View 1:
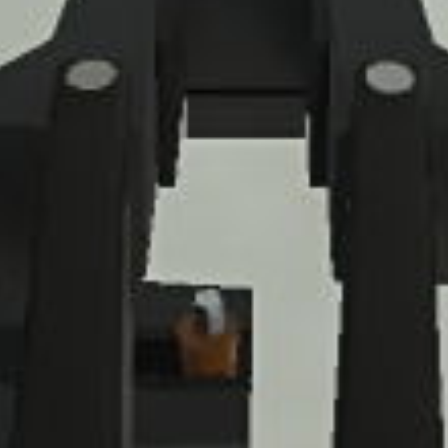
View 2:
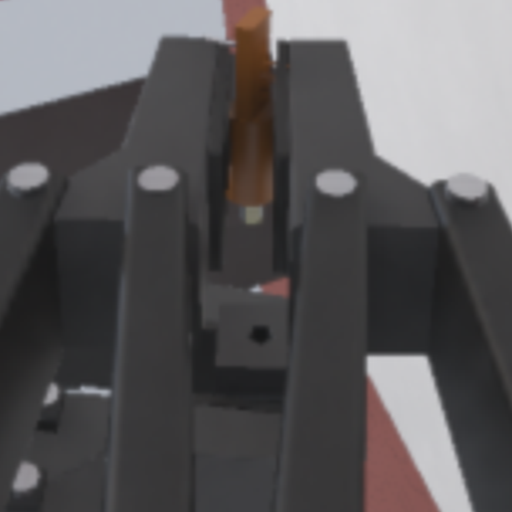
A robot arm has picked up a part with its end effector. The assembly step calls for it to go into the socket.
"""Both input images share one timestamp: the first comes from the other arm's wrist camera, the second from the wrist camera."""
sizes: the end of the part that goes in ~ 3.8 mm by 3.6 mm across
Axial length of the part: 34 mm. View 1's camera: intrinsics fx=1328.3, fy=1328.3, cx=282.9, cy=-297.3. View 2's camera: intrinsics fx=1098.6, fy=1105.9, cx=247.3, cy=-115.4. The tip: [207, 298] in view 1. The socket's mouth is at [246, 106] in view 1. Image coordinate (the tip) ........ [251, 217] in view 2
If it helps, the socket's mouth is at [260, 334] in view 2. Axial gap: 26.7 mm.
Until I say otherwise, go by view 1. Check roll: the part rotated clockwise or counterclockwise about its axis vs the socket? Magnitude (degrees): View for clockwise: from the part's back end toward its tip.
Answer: Unclear from this view: somewhere between 34° clockwise and 1° counterclockwise. I'd look again from closer, or from another side.
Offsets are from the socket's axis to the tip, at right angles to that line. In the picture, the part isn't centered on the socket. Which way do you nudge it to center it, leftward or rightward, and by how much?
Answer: Rightward, 4.8 mm
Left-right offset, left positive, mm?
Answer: 4.8 mm
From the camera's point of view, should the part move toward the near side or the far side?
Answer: Toward the far side.
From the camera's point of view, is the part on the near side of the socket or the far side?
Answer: The near side.
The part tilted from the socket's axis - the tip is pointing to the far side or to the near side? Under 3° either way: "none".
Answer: none
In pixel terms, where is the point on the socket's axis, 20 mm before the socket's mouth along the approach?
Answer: [245, 245]
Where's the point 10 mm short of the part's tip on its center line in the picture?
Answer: [209, 364]
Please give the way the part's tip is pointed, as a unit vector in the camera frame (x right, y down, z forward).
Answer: [0.00, -0.97, -0.24]
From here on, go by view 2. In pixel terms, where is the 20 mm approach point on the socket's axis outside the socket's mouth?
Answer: [261, 233]
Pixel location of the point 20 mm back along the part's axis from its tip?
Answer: [252, 101]
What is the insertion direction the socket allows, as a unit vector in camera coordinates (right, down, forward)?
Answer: [-0.01, 0.94, 0.35]
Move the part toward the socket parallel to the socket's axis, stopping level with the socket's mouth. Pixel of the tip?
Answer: [250, 355]
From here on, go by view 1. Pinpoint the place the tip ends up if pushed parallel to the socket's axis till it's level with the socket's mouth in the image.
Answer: [207, 112]
